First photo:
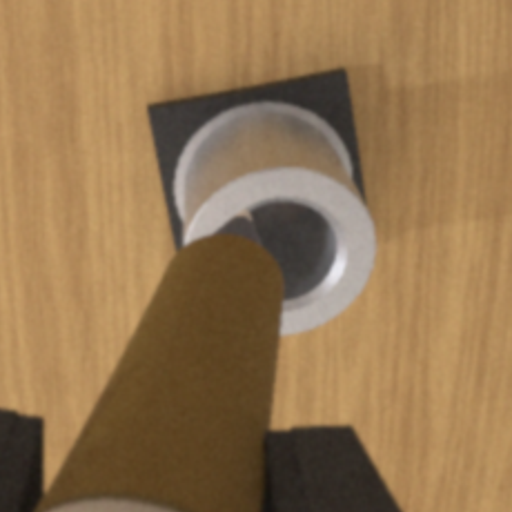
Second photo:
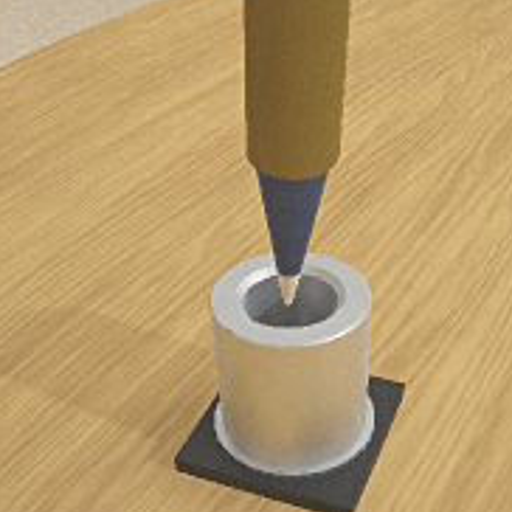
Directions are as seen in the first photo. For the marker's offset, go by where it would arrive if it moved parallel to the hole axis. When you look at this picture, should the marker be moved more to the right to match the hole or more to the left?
right
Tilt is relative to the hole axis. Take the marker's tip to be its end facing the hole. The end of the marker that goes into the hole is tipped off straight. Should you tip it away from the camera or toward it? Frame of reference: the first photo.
toward
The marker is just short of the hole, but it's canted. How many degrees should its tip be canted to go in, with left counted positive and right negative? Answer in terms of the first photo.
+6°
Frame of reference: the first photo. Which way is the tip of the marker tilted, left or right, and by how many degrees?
Right, 6 degrees
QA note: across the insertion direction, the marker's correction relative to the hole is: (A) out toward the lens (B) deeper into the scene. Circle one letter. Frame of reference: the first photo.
B
